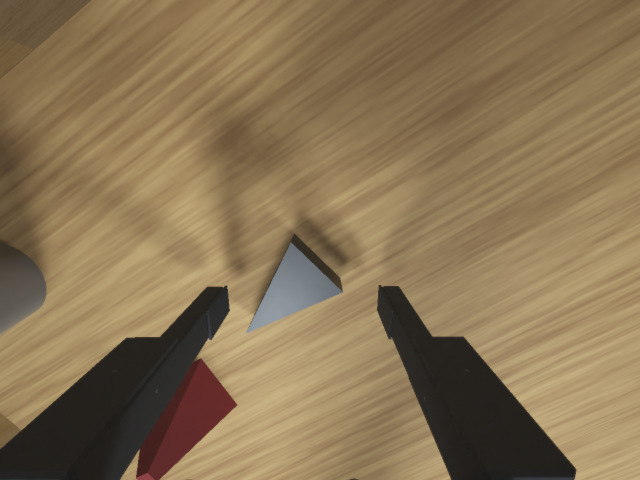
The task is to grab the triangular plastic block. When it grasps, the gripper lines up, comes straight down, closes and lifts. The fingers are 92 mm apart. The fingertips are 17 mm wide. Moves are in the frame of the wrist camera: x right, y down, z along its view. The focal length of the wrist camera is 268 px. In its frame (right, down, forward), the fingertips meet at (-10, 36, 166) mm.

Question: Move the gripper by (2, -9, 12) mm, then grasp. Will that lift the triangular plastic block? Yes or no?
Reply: Yes
